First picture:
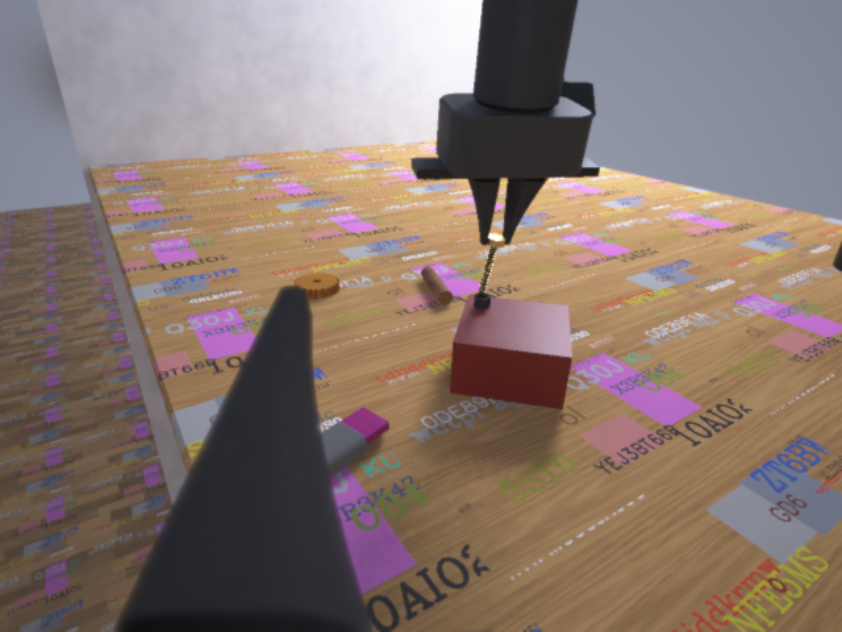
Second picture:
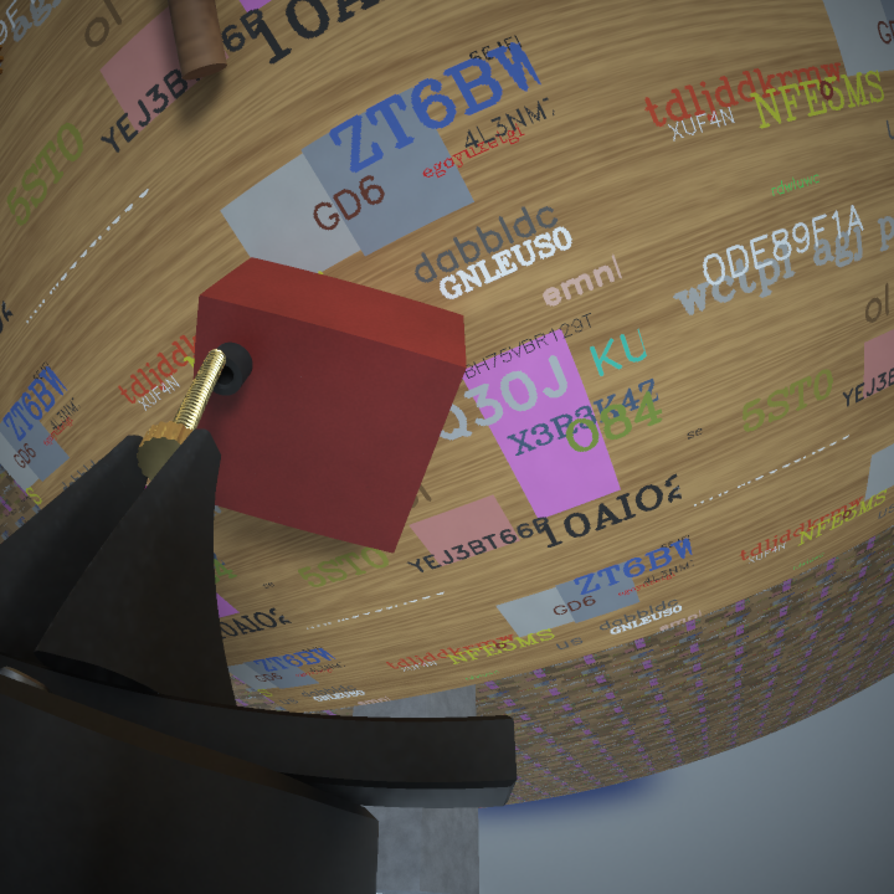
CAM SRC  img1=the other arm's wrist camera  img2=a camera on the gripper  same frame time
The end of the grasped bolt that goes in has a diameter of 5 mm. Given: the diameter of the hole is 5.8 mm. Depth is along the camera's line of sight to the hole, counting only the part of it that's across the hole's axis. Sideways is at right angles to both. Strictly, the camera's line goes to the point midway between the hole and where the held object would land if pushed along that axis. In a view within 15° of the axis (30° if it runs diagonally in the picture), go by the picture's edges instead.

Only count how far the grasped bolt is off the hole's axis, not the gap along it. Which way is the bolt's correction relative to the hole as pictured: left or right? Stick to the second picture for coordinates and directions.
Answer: Right
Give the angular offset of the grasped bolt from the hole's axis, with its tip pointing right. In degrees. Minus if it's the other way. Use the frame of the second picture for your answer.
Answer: -8.0
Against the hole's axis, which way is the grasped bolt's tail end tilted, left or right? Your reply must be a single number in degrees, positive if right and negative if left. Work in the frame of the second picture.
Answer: 8.0
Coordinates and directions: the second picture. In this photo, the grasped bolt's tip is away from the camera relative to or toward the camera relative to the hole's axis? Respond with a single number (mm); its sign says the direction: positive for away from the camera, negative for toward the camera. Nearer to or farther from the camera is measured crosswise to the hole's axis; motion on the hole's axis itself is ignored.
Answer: -3
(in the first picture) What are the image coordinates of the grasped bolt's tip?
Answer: (481, 291)
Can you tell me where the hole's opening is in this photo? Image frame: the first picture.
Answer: (482, 295)
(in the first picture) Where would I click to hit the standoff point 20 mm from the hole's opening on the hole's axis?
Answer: (485, 267)
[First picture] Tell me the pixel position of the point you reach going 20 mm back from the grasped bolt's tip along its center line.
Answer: (488, 265)
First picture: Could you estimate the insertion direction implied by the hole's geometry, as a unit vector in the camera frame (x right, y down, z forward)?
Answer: [-0.02, 0.89, 0.45]
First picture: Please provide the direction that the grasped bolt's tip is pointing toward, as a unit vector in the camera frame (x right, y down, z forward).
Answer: [-0.19, 0.86, 0.47]
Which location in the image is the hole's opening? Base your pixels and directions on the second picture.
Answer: (221, 375)
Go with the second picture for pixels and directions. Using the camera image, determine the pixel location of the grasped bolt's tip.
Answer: (216, 357)
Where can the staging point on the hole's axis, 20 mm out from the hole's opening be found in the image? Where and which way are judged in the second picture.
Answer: (186, 420)
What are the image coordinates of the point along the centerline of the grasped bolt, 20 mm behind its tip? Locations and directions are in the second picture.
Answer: (194, 403)
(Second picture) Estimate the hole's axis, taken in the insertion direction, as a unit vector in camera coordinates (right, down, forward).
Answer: [0.01, -0.58, 0.81]
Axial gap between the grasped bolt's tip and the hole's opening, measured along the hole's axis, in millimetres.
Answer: 1 mm
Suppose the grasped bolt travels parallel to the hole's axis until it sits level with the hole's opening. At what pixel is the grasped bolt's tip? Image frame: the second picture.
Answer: (217, 356)
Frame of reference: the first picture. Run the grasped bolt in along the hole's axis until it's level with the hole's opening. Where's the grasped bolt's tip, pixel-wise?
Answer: (481, 292)
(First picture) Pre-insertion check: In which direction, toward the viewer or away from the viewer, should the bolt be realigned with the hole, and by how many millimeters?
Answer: Toward the viewer, 5 mm
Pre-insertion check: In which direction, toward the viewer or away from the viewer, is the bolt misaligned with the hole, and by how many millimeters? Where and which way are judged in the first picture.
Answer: Away from the viewer, 5 mm
